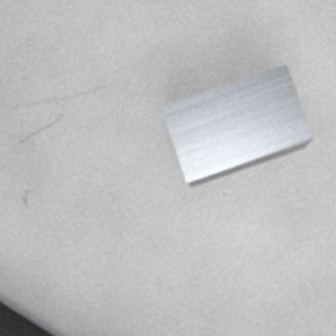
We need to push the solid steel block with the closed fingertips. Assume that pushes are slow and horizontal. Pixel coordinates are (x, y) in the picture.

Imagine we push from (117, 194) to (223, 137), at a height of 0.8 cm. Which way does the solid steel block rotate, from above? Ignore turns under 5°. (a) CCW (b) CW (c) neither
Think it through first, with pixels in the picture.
In the picture, it goes mostly right.
The center of mass is at (236, 129).
The push's line passes through the center of mass.
Pushing right, through the center of mass, slides it with almost no turn.
Answer: c
